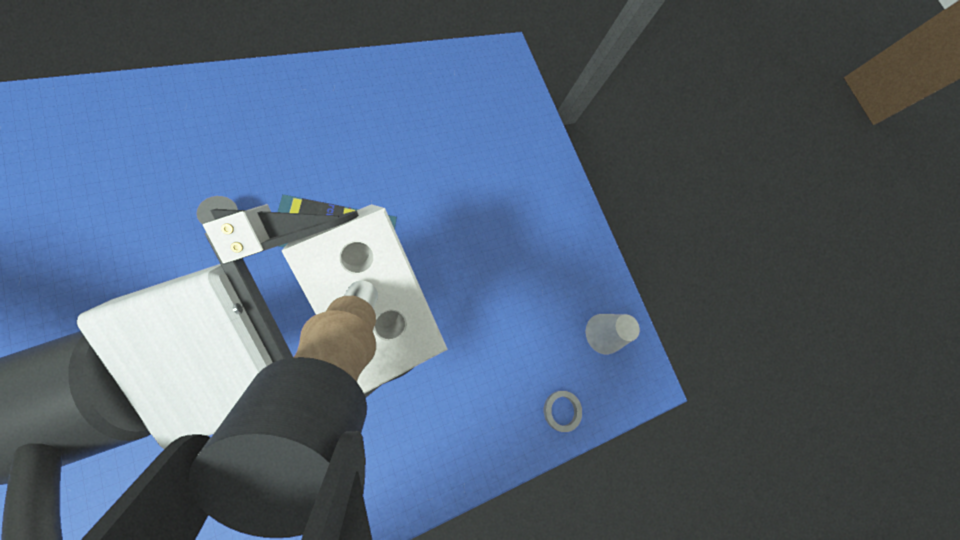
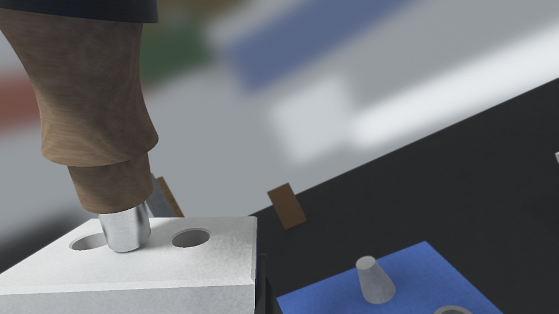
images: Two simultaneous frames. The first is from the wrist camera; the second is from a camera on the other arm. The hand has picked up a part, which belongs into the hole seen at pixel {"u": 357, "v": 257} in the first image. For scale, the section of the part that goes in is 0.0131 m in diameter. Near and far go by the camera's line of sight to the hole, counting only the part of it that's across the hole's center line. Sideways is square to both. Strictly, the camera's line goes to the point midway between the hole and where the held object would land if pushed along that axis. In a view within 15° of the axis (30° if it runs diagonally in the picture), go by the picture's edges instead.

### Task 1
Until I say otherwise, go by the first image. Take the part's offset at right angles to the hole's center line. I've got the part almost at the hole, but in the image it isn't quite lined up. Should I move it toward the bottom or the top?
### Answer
top
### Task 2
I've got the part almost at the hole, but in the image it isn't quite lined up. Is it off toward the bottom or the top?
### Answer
bottom
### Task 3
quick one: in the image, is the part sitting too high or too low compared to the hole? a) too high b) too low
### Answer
b
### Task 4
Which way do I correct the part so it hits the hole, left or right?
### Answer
left
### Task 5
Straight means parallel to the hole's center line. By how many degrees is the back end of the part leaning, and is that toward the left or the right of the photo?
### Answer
17°, toward the left.
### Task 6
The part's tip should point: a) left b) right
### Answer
a
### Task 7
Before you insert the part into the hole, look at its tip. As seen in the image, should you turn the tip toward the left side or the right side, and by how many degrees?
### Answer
The left side, 17 degrees
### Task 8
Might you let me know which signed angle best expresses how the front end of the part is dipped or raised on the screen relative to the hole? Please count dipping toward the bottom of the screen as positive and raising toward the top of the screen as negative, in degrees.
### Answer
-13°
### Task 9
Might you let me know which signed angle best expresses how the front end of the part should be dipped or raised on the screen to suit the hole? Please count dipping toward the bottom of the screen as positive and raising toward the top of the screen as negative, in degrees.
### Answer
+13°
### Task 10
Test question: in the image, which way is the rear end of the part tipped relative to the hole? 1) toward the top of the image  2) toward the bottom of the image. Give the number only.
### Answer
2
